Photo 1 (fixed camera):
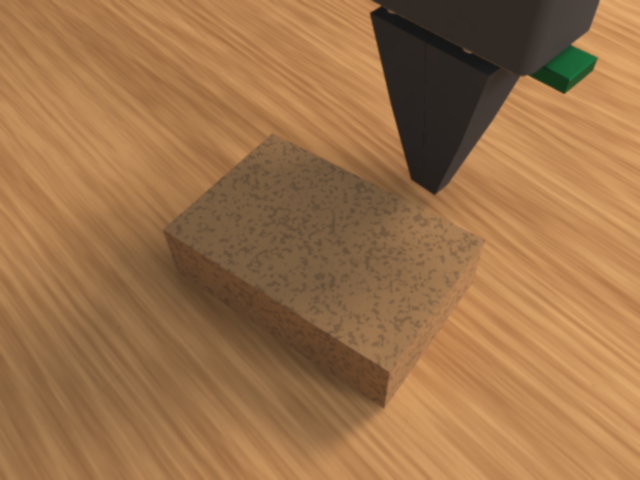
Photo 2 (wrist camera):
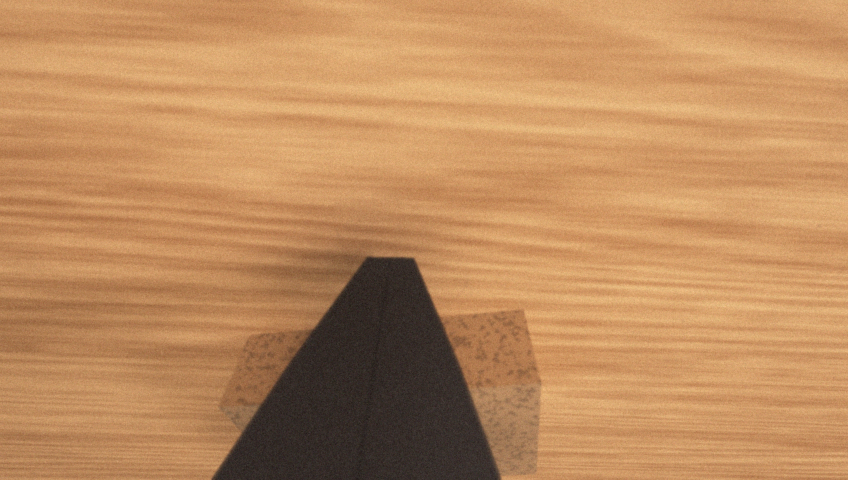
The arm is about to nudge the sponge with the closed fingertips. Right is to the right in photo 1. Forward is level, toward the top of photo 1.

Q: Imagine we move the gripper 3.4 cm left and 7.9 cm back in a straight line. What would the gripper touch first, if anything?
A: The sponge
